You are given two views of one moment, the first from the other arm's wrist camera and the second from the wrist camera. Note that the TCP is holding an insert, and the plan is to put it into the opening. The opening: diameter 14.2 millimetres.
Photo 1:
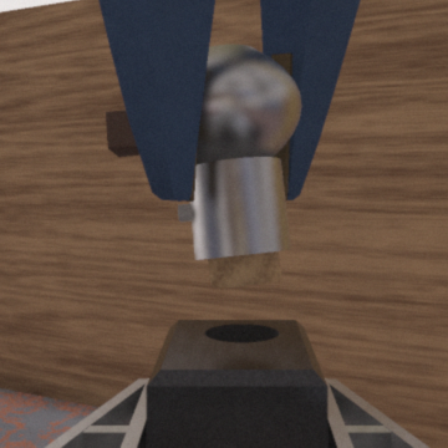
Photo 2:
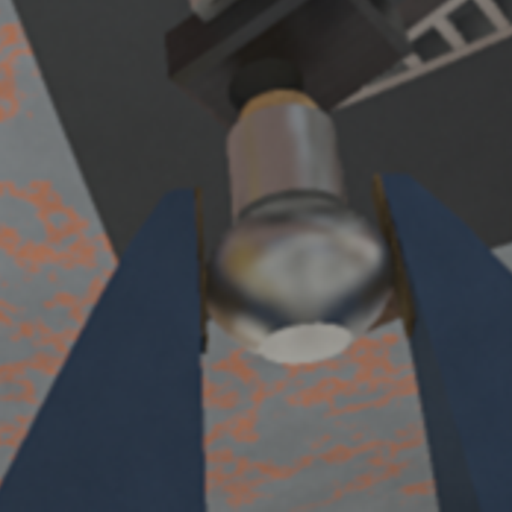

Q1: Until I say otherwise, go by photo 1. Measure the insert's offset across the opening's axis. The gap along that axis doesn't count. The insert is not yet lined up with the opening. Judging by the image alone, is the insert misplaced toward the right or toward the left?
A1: Toward the right
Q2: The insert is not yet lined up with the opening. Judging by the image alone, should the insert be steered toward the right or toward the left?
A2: Toward the left
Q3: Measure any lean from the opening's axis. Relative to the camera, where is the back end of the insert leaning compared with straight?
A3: Away from the camera
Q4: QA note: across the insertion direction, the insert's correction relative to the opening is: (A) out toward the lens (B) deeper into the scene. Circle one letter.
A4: B
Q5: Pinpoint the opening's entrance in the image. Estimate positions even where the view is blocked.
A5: (242, 332)
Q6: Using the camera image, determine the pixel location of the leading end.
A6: (246, 284)
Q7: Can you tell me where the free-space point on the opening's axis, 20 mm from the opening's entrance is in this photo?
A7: (241, 226)
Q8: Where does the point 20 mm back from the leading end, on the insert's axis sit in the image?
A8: (235, 179)
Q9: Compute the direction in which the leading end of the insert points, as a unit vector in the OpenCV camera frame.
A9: [0.10, 0.97, -0.21]
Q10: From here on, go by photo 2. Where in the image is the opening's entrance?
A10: (266, 88)
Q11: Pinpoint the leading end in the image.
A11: (278, 114)
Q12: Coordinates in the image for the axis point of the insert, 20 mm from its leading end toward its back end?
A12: (290, 207)
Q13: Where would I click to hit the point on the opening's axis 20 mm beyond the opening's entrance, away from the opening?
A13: (282, 162)
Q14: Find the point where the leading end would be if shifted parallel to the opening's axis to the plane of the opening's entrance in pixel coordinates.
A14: (270, 81)
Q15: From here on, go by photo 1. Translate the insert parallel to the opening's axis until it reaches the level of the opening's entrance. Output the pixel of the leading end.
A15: (246, 335)
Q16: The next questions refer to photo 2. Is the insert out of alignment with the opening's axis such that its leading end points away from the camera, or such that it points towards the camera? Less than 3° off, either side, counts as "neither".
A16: Towards
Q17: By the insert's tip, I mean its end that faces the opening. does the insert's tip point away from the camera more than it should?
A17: no
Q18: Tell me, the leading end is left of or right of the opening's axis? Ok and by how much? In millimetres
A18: 1 mm right
